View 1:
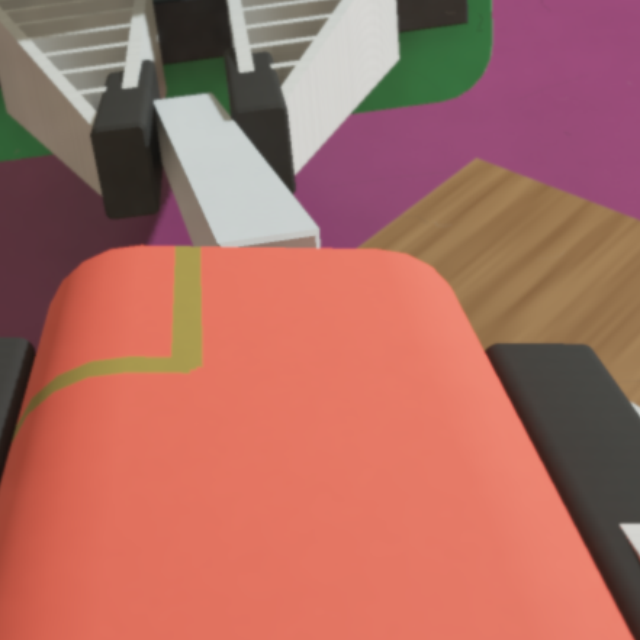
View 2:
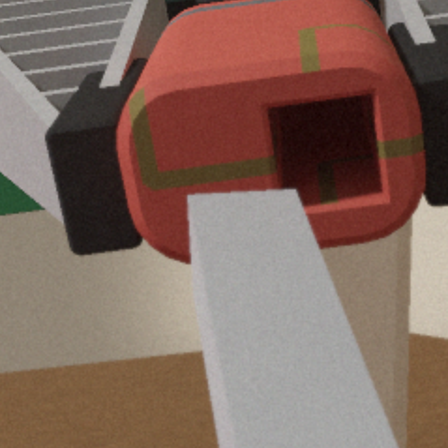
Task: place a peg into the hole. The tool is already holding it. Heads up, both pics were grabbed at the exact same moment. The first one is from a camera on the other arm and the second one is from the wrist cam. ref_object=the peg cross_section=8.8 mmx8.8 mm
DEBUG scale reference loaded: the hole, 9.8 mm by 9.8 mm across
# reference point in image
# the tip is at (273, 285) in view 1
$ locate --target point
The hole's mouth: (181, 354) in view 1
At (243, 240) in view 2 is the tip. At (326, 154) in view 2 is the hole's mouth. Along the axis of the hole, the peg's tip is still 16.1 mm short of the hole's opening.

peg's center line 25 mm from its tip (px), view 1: (230, 207)
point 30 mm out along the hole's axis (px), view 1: (184, 200)
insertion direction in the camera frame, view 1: [0.03, 0.45, -0.89]
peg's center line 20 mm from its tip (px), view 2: (272, 348)
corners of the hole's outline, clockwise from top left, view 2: (266, 109), (372, 94), (384, 198), (282, 212)
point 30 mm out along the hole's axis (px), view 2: (339, 253)
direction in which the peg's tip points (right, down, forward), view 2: [-0.17, -0.50, 0.85]
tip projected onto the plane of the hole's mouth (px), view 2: (247, 189)
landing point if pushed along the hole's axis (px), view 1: (289, 383)
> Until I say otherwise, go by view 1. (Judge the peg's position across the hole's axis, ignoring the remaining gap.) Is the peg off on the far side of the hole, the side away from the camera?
Yes
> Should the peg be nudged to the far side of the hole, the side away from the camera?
No
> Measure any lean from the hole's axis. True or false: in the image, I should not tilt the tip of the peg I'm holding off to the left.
False
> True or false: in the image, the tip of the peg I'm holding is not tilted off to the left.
True
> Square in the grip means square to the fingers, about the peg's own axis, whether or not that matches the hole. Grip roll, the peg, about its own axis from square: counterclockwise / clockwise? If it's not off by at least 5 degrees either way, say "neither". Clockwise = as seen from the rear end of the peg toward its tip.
neither
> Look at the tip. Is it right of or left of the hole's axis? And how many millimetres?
8 mm right
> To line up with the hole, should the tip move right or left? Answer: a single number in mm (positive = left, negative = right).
8
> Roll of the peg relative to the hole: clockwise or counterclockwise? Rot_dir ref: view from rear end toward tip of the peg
clockwise
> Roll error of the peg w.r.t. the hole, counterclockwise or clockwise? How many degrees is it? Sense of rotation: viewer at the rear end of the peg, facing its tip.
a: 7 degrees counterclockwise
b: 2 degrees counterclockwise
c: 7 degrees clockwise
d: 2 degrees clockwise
c
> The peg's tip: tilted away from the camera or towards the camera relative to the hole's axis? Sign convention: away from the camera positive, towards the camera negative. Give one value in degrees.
-5
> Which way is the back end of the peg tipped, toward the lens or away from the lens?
Away from the lens
